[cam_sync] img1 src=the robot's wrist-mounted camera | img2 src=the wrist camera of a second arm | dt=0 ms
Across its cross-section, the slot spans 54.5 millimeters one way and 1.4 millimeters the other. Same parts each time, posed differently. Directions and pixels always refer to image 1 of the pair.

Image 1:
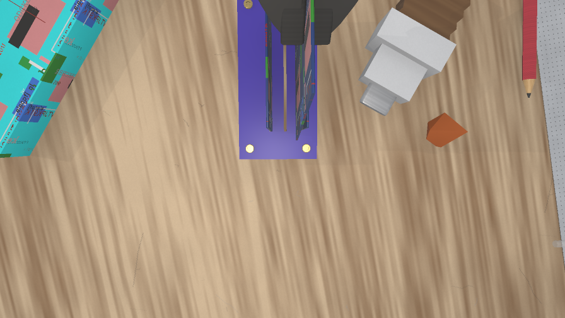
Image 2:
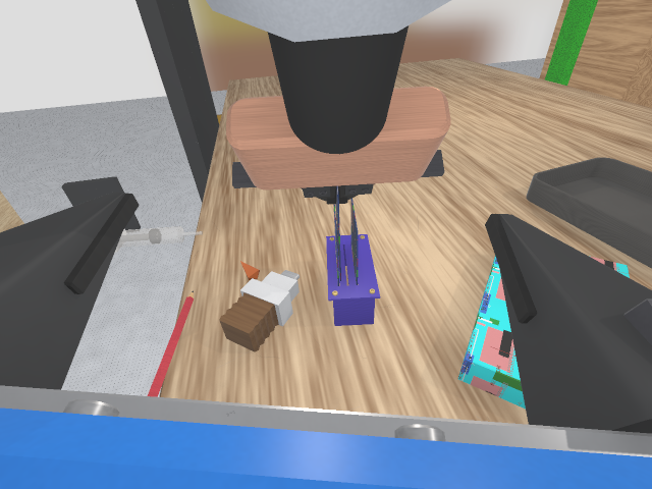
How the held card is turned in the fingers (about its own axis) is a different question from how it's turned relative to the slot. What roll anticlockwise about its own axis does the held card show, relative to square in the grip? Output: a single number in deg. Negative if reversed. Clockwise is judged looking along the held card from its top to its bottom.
0

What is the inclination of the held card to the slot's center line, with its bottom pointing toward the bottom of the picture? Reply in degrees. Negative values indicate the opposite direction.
+8
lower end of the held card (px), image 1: (296, 85)

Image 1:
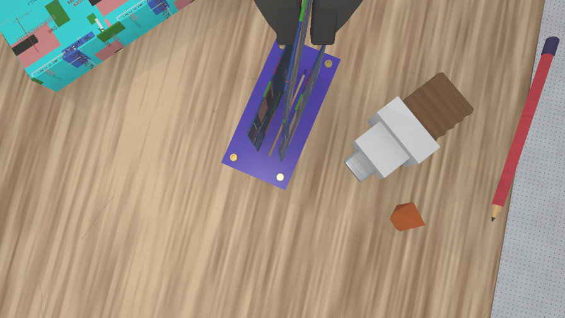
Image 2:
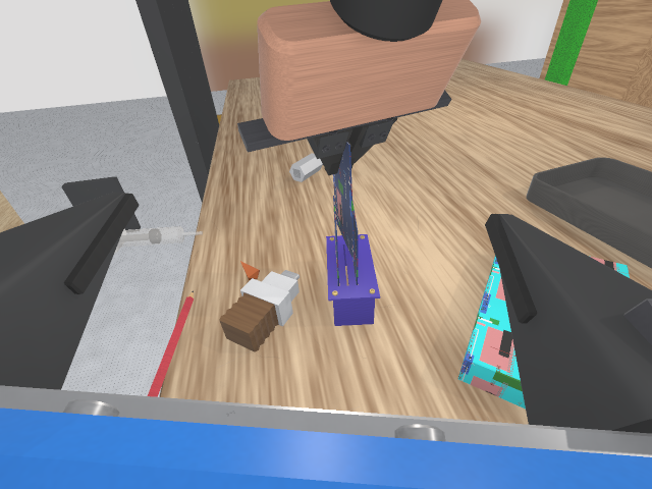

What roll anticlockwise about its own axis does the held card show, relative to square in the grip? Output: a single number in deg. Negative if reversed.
-12

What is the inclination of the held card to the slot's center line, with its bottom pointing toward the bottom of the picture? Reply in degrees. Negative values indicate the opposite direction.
-1
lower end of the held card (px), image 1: (294, 85)
